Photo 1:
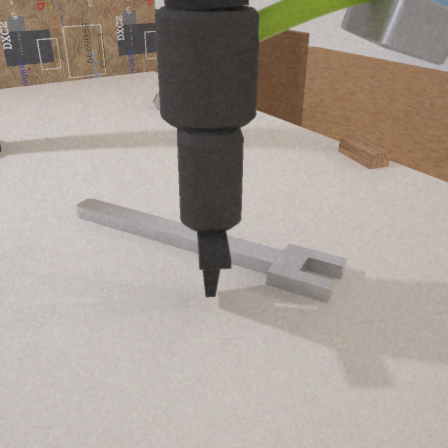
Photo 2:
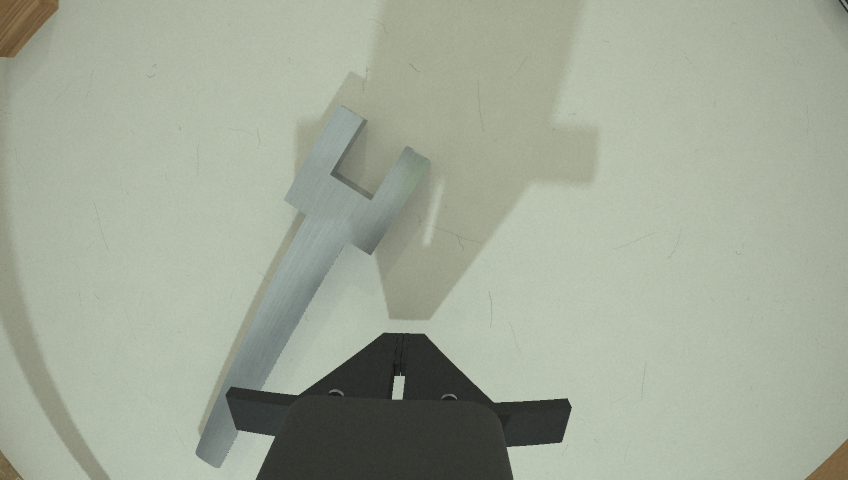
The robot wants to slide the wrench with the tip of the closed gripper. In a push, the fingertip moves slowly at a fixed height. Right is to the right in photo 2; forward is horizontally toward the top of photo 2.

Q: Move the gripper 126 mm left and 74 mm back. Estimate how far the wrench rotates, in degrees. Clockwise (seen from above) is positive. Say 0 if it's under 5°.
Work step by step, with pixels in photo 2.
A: The push goes from [404, 338] to [203, 427].
In photo 2, it goes mostly left.
The center of mass is at [272, 328].
The push's line passes below the center of mass.
Pushing left, below the center of mass, turns it clockwise.
Answer: 11
